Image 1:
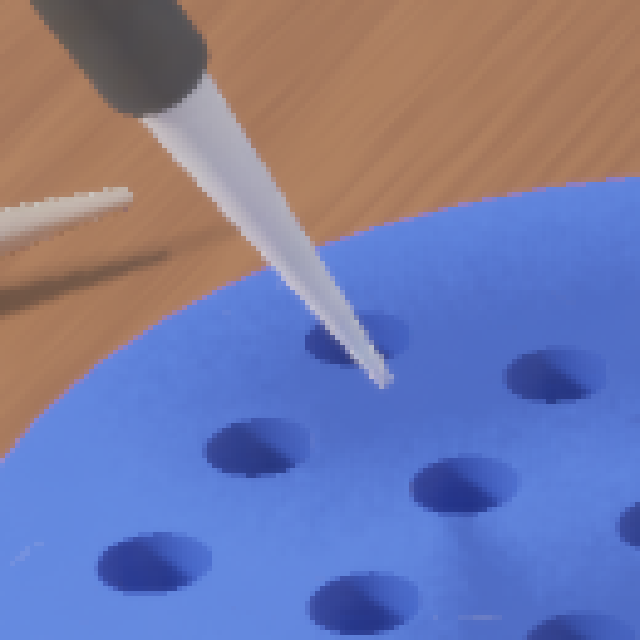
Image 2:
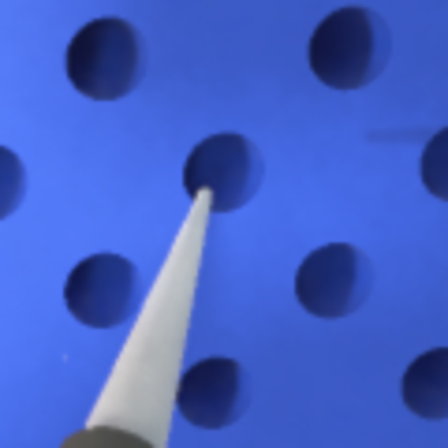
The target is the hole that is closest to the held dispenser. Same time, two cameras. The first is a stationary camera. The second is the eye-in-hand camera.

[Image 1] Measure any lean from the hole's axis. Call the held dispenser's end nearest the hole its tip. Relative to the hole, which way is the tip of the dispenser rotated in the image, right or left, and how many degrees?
Right, 19 degrees
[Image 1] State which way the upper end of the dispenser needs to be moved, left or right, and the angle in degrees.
Right, 19 degrees
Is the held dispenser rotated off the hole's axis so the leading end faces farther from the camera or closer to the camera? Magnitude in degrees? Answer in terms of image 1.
23 degrees farther
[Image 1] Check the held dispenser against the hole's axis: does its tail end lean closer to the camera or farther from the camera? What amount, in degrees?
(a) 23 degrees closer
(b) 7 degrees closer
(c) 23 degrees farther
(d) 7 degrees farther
a
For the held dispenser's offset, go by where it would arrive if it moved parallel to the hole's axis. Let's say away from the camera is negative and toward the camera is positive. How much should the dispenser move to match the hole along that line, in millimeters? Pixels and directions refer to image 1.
-1 mm
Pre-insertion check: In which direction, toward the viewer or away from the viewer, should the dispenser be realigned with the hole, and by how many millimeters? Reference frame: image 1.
Away from the viewer, 1 mm
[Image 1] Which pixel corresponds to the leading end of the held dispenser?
(384, 379)
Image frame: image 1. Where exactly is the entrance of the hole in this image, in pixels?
(464, 485)
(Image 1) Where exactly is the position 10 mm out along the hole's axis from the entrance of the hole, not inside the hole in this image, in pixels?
(454, 392)
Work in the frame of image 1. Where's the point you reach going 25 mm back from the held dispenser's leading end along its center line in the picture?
(270, 225)
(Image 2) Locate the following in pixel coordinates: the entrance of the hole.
(223, 173)
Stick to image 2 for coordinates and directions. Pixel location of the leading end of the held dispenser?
(205, 194)
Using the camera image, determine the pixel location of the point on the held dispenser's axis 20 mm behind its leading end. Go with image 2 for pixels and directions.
(174, 288)
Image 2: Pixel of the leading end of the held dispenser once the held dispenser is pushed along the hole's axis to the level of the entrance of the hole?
(173, 172)
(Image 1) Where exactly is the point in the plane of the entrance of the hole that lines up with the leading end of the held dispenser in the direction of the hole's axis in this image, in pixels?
(398, 499)
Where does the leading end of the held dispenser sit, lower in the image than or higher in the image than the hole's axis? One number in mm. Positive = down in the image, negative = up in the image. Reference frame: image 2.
0
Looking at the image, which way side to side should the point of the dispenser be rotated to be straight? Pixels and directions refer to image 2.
Left
